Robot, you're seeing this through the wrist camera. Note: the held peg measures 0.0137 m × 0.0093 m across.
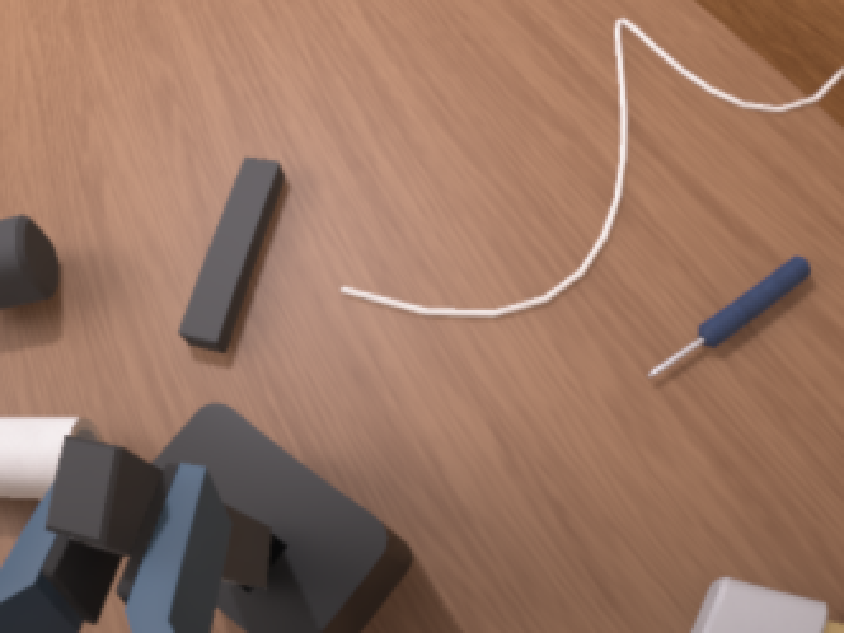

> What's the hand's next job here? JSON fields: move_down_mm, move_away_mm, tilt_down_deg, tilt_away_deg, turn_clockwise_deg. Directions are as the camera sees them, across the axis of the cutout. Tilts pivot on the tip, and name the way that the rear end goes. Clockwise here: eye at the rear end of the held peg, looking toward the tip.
{"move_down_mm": 0.1, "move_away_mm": 0.0, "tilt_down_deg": 0, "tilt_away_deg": 0, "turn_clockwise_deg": 33}

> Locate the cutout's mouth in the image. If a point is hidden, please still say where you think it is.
(251, 555)

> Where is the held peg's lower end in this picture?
(248, 554)

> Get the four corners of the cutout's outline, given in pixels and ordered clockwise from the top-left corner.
(253, 518), (288, 545), (248, 594), (214, 564)

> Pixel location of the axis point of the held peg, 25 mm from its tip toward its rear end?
(205, 539)

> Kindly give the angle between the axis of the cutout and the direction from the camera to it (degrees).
19

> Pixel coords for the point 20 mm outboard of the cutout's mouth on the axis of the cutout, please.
(218, 544)

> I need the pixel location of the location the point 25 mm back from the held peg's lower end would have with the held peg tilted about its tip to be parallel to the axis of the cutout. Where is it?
(205, 539)

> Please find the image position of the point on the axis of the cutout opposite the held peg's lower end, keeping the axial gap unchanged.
(248, 555)

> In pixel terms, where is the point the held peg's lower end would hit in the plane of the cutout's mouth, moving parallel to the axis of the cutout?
(251, 555)
